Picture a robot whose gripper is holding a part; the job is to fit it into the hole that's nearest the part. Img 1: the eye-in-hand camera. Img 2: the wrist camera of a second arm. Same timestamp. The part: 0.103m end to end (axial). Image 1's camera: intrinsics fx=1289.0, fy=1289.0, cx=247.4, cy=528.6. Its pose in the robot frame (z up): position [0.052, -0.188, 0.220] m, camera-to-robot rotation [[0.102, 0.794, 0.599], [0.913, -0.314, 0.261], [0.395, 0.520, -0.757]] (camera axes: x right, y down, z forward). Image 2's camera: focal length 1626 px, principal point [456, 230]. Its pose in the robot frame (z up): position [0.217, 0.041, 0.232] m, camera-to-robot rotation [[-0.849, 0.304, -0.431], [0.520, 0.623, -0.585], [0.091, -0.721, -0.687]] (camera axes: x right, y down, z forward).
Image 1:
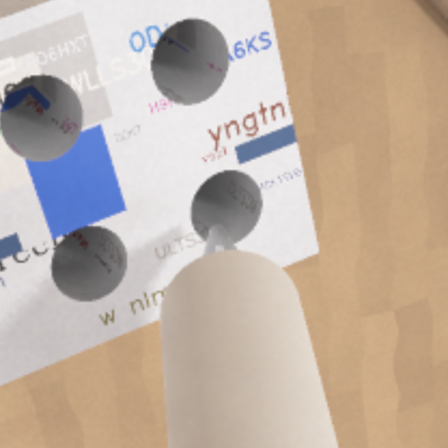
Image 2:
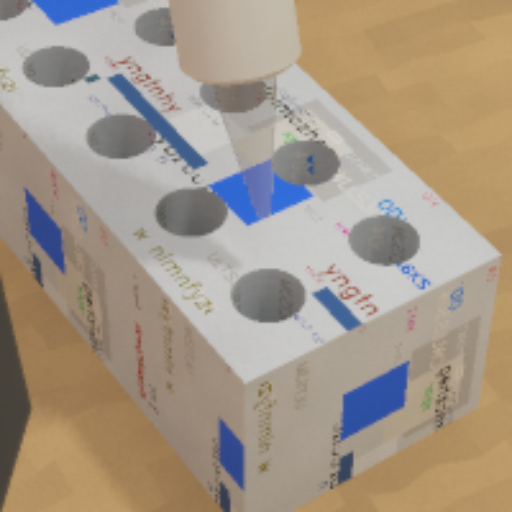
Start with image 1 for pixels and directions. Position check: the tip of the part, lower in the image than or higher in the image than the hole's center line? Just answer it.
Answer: higher
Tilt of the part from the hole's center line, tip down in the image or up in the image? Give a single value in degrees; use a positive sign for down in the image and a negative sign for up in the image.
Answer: -2
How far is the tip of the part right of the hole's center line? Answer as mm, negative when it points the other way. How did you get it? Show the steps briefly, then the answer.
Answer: Tip at [216, 231], hole at [226, 208]
Gap along the axis ≈ 11.6 mm
Pushed straight in, it lands at [188, 205]
Its miss has a component of 38.5 px left
Scale that way ≈ 6.04 px/mm
Offset = 38.5 / 6.04 = 6.4 mm
Answer: -6.4
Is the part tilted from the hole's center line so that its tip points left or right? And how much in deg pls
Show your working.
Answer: Tip at [216, 231]
50 mm back along its center line: [245, 406]
If it were straight, that would be at [376, 377]
The difference has a component of 123.9 px left
At about 7.86 px/mm, that's 123.9 / 7.86 = 15.8 mm
Its back end leans asin(15.8 / 50) = 18° that way, so its tip points right
Answer: 18 deg right
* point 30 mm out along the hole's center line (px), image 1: [309, 280]
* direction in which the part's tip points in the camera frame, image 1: [-0.09, -0.59, 0.80]
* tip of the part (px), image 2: [264, 215]
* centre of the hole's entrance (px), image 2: [268, 295]
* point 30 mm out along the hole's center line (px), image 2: [270, 156]
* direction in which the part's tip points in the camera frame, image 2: [0.08, 0.88, 0.47]
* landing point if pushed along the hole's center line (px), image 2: [263, 266]
